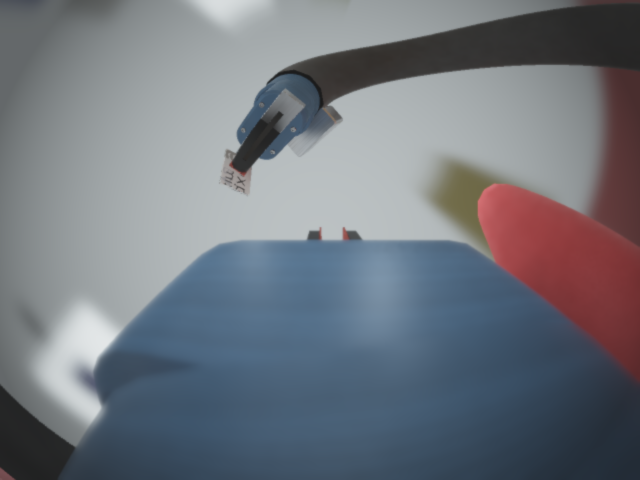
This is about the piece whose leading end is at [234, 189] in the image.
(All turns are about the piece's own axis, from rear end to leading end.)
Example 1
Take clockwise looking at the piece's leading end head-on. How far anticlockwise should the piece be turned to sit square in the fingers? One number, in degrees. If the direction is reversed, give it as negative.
9
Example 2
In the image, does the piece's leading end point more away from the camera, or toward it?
toward
